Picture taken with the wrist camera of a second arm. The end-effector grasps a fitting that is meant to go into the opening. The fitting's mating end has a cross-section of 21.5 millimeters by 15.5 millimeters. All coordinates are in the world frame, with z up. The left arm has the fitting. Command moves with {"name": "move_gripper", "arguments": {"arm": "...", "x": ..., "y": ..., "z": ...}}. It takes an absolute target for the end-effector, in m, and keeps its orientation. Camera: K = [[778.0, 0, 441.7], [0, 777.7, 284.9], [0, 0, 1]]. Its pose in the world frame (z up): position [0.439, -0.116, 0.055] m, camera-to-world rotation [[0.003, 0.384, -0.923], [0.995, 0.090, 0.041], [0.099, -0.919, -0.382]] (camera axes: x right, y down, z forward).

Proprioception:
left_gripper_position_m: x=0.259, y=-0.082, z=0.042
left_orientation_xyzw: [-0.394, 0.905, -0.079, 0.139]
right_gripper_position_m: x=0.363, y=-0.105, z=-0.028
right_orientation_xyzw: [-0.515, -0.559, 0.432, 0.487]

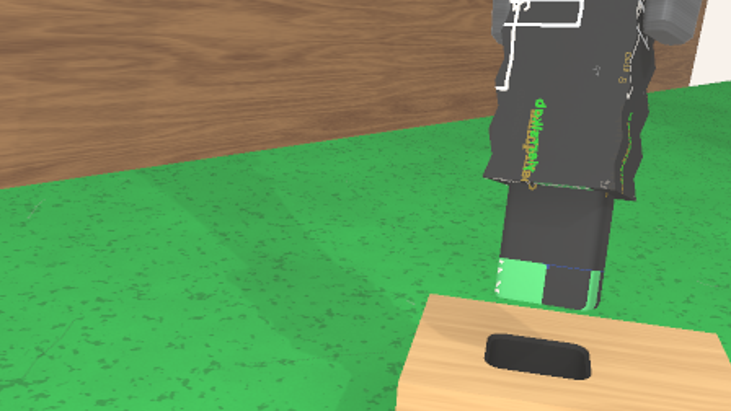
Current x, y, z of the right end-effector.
x=0.363, y=-0.105, z=-0.028
